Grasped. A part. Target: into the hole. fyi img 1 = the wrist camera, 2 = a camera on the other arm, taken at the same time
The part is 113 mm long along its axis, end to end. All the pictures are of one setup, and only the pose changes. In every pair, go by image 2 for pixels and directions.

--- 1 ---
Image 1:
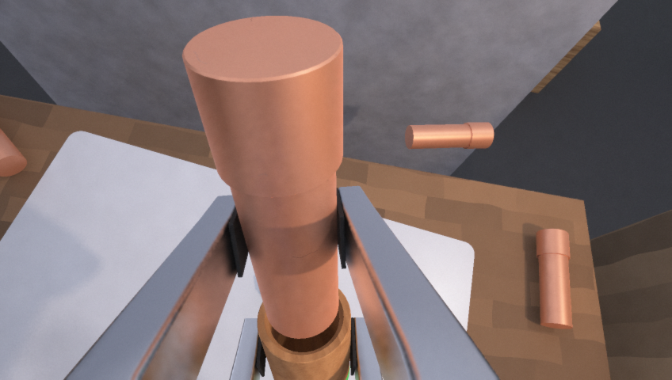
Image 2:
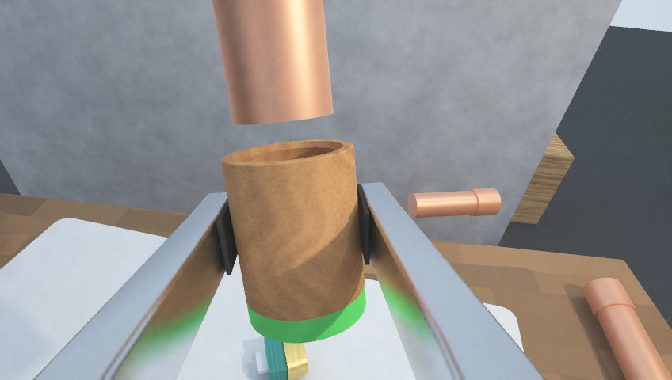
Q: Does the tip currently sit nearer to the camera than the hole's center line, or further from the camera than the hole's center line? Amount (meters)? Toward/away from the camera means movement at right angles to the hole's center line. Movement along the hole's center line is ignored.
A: 0.000 m

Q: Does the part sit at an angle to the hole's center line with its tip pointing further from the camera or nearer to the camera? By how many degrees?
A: 0°

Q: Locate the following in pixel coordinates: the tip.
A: x=283, y=117

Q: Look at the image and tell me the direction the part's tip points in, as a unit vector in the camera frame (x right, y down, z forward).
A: [0.10, 0.95, 0.28]

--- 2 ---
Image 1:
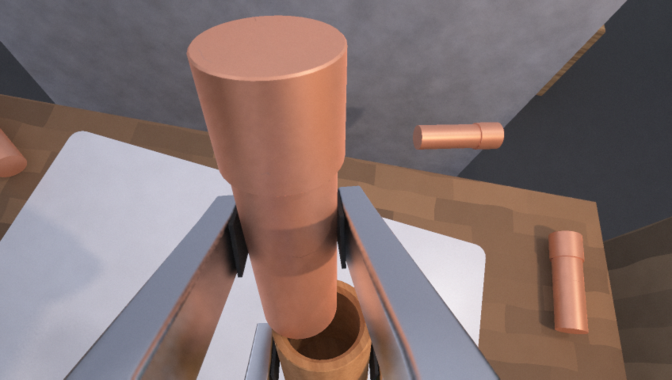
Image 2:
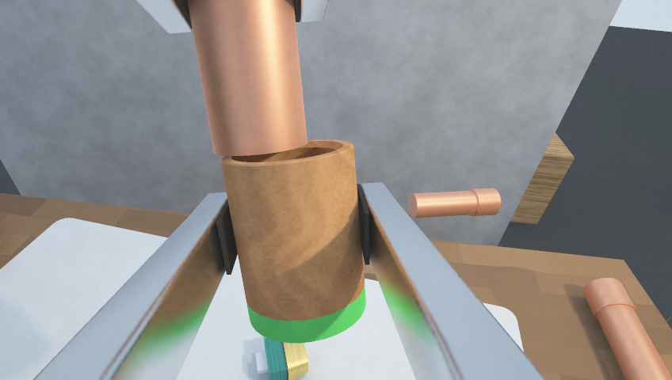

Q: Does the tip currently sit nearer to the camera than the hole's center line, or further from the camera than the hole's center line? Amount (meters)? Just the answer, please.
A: 0.008 m further

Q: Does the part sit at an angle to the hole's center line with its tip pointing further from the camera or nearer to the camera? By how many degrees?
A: 1° further

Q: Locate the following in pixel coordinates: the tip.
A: x=261, y=146

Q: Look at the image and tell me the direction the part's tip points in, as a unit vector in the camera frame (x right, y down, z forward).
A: [0.08, 0.95, 0.29]

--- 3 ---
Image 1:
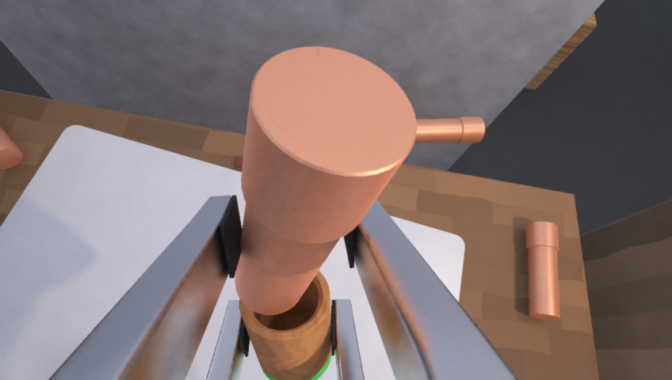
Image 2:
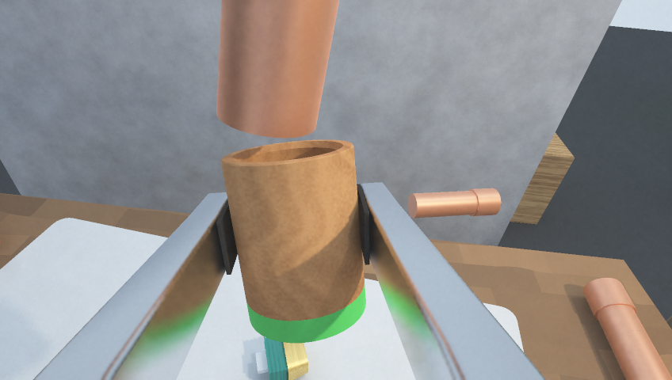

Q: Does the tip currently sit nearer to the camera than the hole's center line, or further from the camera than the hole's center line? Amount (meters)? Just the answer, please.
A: 0.003 m further

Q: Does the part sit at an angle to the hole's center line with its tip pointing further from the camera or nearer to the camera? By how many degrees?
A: 16° further

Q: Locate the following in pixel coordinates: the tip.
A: x=267, y=118

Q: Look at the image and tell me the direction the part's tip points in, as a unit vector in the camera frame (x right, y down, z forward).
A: [-0.20, 0.85, 0.49]

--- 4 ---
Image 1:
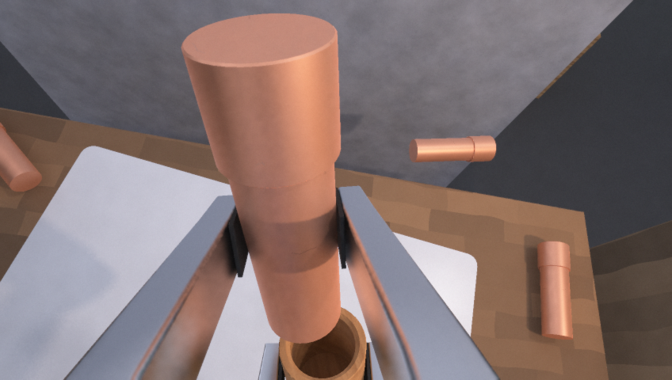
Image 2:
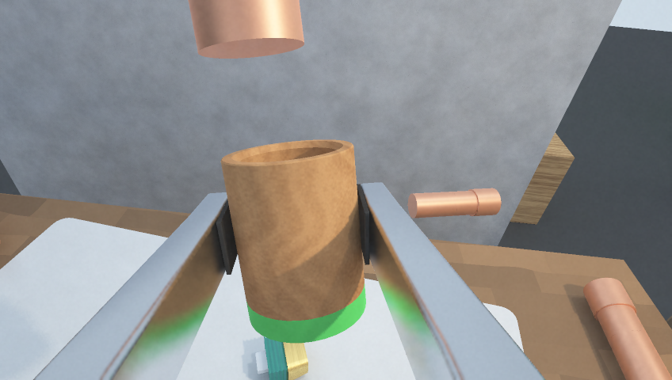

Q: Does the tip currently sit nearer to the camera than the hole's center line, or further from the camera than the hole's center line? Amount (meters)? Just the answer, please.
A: 0.001 m further

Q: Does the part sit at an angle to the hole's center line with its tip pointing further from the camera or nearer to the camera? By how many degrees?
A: 3° nearer

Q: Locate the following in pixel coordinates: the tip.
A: x=252, y=49

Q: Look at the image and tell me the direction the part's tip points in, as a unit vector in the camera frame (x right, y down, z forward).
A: [0.11, 0.97, 0.23]

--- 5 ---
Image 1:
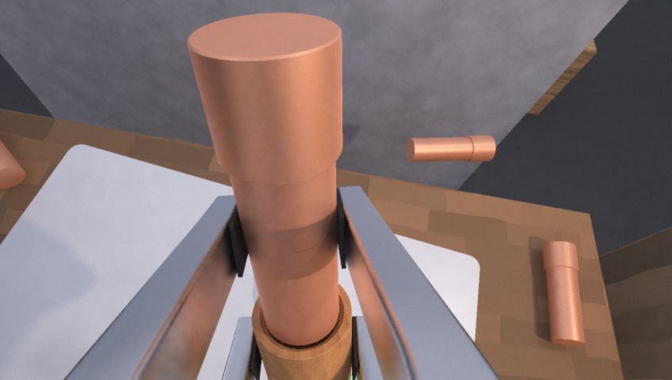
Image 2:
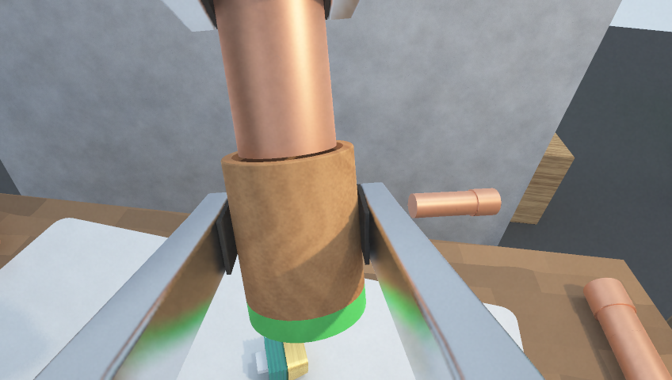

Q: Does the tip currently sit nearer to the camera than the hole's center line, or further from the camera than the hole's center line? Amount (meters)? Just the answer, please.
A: 0.000 m

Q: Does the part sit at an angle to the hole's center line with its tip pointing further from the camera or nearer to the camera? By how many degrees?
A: 1° nearer

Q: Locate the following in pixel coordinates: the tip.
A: x=287, y=149

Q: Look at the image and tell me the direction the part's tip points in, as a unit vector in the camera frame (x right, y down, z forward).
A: [0.09, 0.96, 0.27]
